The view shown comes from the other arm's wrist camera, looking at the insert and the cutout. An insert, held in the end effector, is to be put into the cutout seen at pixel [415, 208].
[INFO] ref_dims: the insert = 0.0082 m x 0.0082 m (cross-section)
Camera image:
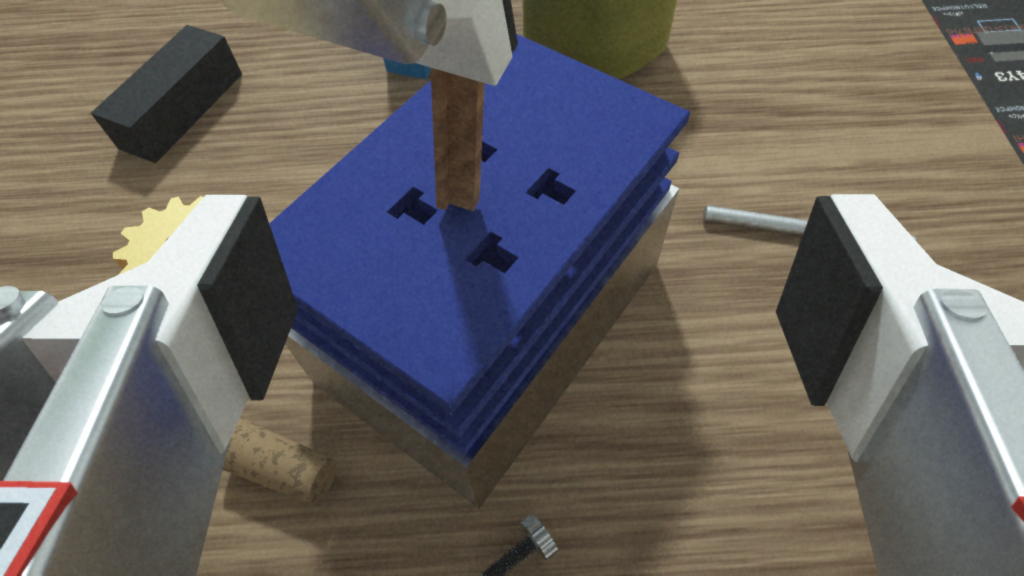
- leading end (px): x=459, y=201
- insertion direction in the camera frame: [0.03, 0.52, 0.85]
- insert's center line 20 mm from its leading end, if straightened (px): x=450, y=139
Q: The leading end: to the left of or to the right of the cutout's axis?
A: right
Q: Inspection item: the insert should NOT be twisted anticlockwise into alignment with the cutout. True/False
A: True
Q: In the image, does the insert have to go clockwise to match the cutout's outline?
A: Yes.
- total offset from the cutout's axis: 10.6 mm
